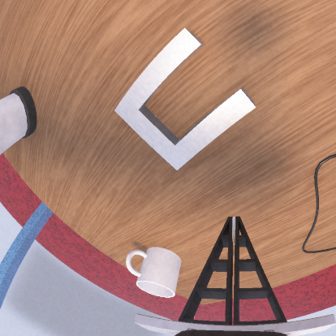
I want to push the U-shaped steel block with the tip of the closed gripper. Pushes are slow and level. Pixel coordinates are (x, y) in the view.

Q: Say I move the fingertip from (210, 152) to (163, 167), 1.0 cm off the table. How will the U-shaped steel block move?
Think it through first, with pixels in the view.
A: In the view, it goes mostly left.
The center of mass is at (173, 109).
The push's line passes below the center of mass.
Pushing left, below the center of mass, turns it clockwise.
Answer: It slides, and turns clockwise by about 10° (seen from above).
